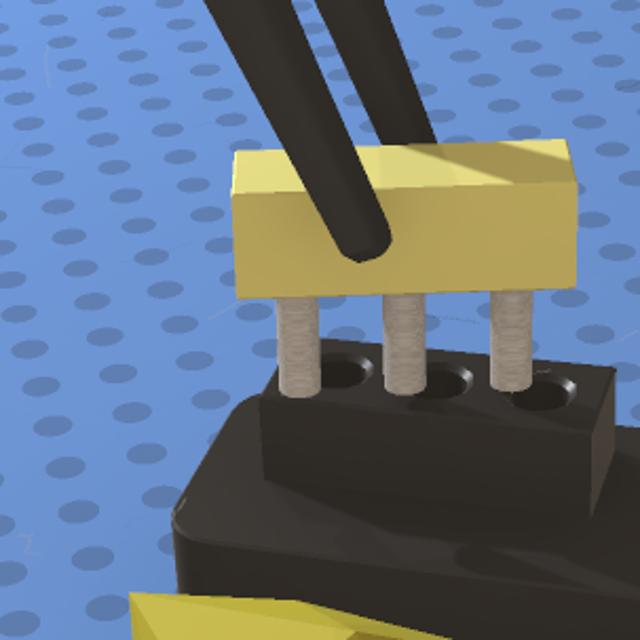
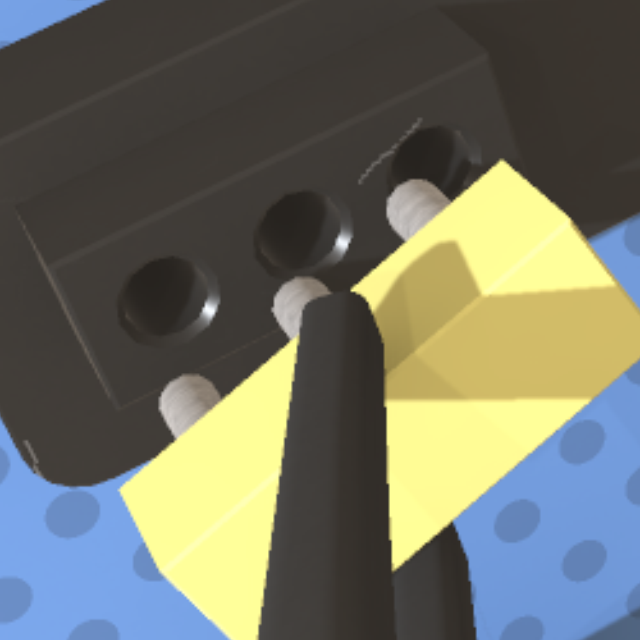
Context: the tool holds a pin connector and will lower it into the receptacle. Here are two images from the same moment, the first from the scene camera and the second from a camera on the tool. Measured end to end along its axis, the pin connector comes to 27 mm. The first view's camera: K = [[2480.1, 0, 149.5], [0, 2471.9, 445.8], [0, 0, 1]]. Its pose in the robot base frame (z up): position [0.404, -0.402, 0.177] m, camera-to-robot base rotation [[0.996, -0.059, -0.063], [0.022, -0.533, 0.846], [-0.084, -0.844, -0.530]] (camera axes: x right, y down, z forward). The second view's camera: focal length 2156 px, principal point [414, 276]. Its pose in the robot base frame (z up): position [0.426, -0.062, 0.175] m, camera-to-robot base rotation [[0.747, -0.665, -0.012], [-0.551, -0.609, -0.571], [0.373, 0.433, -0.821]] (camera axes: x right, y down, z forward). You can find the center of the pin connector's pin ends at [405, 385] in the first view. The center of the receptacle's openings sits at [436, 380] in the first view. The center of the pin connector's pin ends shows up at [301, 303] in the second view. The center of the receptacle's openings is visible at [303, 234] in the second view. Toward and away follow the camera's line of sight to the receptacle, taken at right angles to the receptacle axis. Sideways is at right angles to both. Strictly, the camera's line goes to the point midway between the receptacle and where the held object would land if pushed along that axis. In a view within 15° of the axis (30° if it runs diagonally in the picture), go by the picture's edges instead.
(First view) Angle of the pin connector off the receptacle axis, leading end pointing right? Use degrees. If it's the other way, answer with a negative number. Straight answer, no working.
-1

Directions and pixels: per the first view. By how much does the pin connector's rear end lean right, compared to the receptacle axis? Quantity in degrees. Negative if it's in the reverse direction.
1

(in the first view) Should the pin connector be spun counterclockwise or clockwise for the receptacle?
Clockwise

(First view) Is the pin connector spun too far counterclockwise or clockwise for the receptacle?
Counterclockwise

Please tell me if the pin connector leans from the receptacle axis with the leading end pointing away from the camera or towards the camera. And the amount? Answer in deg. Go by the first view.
4° towards

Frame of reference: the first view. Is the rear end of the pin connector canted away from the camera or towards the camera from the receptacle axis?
Away

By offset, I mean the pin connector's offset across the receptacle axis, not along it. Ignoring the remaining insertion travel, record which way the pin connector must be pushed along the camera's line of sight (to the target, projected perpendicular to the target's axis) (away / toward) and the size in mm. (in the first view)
Away, 3.9 mm

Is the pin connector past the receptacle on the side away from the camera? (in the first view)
No

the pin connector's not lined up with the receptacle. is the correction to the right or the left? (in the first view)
to the right

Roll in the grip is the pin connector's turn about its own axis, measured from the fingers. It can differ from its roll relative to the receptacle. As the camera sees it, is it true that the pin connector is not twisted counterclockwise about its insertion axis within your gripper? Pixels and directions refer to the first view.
No

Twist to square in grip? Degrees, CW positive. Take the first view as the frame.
+16°

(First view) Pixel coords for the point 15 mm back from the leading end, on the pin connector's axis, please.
[403, 266]

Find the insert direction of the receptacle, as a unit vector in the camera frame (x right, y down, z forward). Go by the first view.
[0.08, 0.84, 0.53]

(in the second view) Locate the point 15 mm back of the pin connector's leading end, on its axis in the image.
[362, 381]

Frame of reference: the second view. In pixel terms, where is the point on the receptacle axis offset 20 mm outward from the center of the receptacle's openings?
[394, 349]

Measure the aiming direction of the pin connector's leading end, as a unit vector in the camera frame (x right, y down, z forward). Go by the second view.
[-0.35, -0.38, 0.86]

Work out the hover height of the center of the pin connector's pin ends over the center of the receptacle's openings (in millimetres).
1.8

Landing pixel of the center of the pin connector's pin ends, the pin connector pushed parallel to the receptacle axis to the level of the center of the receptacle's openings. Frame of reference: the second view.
[293, 294]

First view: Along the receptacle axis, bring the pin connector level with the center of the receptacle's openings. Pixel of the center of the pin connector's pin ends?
[405, 398]

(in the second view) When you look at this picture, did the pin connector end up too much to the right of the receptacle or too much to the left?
left

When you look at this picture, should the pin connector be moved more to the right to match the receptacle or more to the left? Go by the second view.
right

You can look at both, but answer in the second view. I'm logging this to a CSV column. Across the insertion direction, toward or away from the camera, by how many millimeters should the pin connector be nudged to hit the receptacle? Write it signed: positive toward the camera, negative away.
4.0

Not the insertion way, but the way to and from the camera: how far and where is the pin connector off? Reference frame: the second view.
4.0 mm too far from the camera

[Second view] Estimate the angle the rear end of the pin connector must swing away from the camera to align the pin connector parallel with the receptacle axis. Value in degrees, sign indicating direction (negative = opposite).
4

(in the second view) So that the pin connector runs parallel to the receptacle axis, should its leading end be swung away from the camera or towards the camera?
Towards
